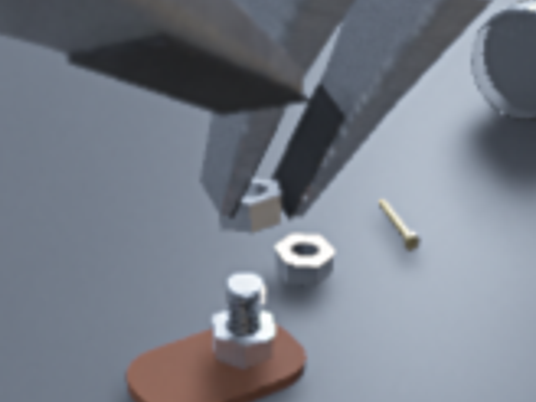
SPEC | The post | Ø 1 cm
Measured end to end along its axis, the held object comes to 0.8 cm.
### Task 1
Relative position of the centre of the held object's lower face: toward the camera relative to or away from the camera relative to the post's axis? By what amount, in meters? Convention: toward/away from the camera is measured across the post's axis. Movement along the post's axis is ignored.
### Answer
Away, 0.004 m

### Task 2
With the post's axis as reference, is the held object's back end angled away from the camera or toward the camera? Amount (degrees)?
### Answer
Away, 8°

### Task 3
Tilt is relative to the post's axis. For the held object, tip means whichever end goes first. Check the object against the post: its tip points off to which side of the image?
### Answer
Right

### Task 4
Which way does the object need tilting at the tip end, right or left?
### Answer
Left

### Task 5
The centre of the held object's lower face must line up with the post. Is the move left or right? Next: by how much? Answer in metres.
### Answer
Left, 0.001 m

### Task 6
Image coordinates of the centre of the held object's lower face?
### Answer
x=250, y=220

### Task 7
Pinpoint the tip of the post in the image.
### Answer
x=244, y=283

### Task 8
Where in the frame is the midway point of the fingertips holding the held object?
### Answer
x=250, y=202

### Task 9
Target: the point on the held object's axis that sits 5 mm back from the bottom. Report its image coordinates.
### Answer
x=248, y=202

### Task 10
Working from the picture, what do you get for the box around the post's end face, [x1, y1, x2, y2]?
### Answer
[227, 273, 262, 293]

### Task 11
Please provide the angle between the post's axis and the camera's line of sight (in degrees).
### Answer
56°

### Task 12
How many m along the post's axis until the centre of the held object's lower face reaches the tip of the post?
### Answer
0.017 m

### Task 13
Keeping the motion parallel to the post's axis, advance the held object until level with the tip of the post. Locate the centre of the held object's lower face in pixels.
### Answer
x=248, y=275
